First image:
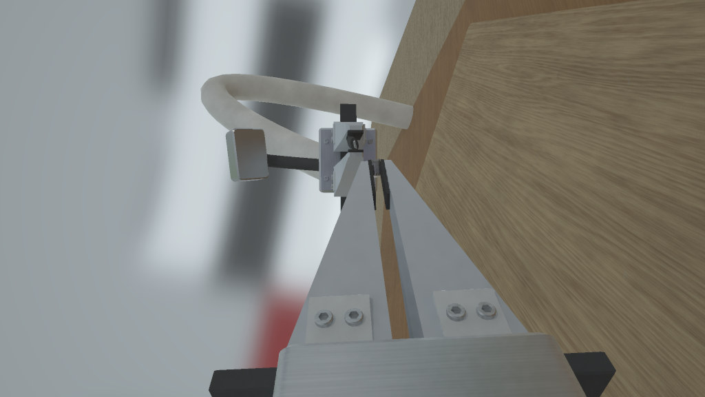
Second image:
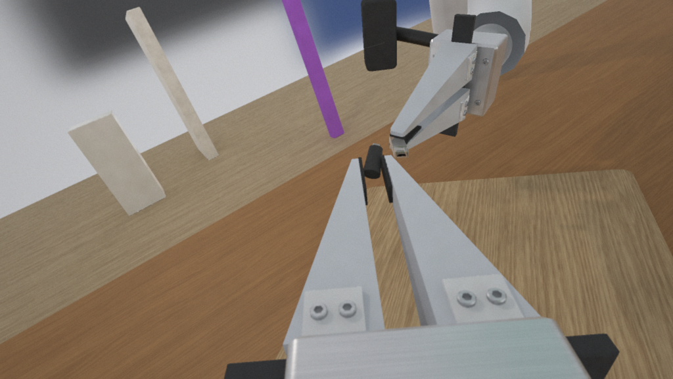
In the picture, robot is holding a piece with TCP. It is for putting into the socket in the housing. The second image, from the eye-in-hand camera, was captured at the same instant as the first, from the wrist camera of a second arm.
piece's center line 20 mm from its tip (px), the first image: [352, 143]
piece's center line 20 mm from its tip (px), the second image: [373, 161]
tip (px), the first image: [355, 144]
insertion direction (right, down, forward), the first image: [0.05, 0.01, -1.00]
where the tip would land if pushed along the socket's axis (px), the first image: [355, 144]
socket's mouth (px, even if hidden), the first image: [371, 170]

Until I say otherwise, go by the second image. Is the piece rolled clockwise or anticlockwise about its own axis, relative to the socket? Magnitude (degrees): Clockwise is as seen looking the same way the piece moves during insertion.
Can't tell exactly from this view: probably between 27 degrees clockwise and 1 degree anticlockwise. I'd look again from closer, or from another side.
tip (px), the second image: [376, 144]
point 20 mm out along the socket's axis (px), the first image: [368, 172]
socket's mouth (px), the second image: [401, 155]
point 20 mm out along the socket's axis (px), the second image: [408, 172]

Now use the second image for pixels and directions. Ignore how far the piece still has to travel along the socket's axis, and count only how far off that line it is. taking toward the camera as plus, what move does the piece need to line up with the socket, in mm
-12.3 mm
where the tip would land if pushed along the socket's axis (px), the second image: [376, 143]

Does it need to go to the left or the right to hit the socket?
right

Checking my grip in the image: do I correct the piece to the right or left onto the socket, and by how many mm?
Right, 11.9 mm

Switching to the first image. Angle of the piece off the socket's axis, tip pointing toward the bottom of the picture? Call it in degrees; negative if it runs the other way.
11

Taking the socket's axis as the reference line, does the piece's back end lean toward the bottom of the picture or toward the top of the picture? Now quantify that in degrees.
11 degrees up
